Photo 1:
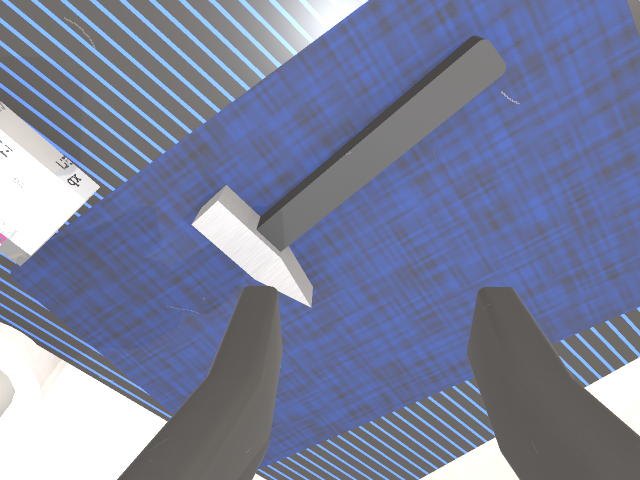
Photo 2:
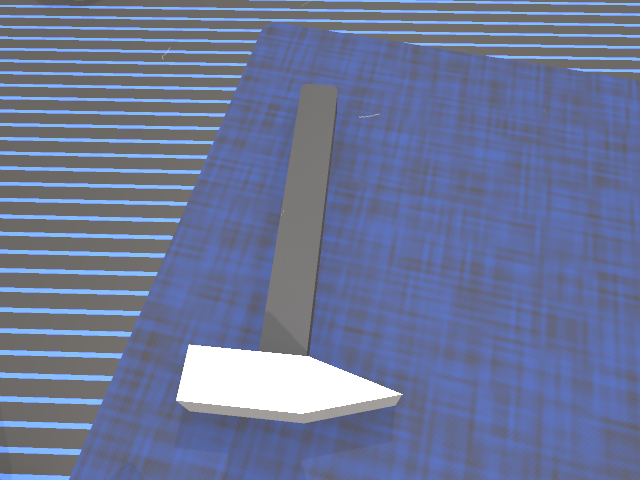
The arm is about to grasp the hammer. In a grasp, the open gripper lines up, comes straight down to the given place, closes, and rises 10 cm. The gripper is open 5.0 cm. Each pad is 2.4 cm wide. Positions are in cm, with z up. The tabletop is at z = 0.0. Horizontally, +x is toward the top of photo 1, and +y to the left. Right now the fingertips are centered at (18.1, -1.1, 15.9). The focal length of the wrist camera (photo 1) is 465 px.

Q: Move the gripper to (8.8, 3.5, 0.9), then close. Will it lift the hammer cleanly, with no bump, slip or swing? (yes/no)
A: yes

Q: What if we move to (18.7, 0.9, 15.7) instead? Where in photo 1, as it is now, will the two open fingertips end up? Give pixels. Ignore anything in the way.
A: (201, 299) and (392, 299)

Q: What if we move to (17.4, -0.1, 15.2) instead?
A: (246, 328) and (423, 330)
